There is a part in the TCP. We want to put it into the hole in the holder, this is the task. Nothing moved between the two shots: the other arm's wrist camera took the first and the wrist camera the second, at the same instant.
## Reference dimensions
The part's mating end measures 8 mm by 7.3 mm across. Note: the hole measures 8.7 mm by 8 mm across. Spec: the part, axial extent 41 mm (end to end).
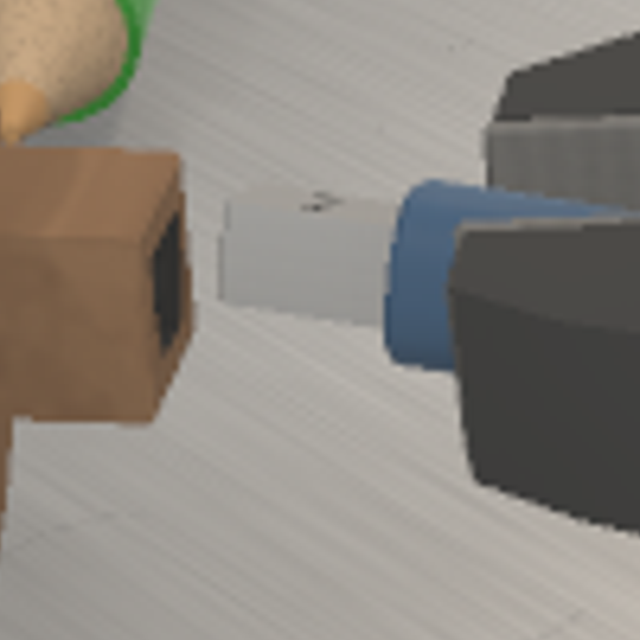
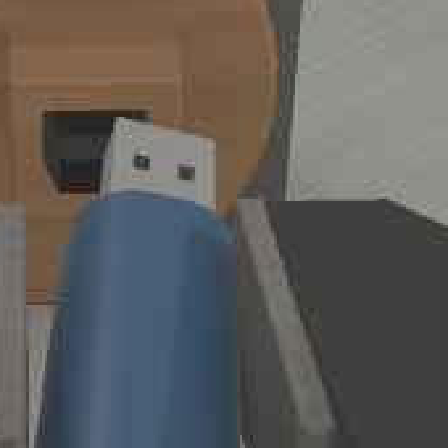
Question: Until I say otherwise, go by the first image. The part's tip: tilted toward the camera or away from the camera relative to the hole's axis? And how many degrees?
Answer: 2 degrees away
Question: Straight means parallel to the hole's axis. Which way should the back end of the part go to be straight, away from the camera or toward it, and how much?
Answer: Away from the camera, 2 degrees.
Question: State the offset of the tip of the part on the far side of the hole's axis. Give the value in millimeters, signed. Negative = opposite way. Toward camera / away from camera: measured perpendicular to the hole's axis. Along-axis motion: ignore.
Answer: 3.8
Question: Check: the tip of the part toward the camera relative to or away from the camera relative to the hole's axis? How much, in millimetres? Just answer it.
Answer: 3.8 mm away
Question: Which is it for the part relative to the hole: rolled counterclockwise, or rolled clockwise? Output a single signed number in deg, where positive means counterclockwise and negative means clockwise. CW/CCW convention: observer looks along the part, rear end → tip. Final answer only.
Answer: -14
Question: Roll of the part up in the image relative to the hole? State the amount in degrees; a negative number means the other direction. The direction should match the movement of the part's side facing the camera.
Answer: 14
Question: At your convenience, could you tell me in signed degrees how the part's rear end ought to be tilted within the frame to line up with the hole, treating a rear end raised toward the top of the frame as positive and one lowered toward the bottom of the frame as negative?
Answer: +7°
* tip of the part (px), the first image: (235, 243)
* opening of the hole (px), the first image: (168, 286)
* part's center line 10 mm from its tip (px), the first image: (377, 265)
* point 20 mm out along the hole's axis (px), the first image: (461, 296)
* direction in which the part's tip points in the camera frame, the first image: [-0.98, -0.17, 0.09]
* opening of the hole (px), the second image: (94, 153)
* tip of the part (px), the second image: (153, 162)
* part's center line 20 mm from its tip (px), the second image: (143, 328)
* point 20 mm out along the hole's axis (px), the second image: (99, 290)
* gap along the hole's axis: 3.8 mm
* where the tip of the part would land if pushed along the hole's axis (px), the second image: (151, 140)
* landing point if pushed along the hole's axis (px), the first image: (181, 241)
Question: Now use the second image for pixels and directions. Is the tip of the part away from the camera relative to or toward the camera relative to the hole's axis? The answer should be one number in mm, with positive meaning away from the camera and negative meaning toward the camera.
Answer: -0.8
